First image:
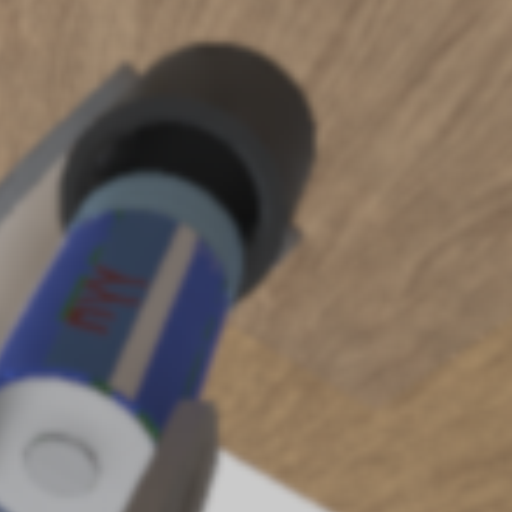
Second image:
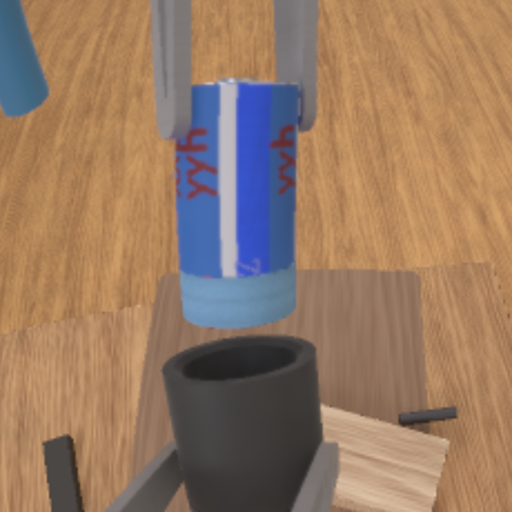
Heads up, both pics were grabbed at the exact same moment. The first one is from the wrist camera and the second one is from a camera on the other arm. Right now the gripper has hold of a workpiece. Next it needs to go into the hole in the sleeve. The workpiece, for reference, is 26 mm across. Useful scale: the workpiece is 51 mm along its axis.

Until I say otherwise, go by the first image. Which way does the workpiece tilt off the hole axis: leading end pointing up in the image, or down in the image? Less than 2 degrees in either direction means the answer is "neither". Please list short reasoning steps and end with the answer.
Leading end at [156, 252]
50 mm back along its center line: [62, 463]
If it were straight, that would be at [57, 419]
The difference has a component of 45.5 px down in the image
At about 7.7 px/mm, that's 45.5 / 7.7 = 5.9 mm
Its back end leans asin(5.9 / 50) = 7° that way, so its leading end points up in the image
Final answer: up

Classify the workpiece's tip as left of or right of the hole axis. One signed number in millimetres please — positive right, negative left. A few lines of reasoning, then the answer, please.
Leading end at [156, 252], hole at [170, 211]
Gap along the axis ≈ 11.7 mm
Pushed straight in, it lands at [174, 224]
Its miss has a component of 2.6 px right
Scale that way ≈ 6.2 px/mm
Offset = 2.6 / 6.2 = 0.4 mm
Final answer: 0.4
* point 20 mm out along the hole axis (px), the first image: [139, 259]
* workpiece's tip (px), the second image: [239, 309]
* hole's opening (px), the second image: [238, 356]
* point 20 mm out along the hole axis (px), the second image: [229, 273]
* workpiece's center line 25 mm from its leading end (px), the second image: [236, 200]
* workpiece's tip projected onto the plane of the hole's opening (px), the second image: [244, 358]
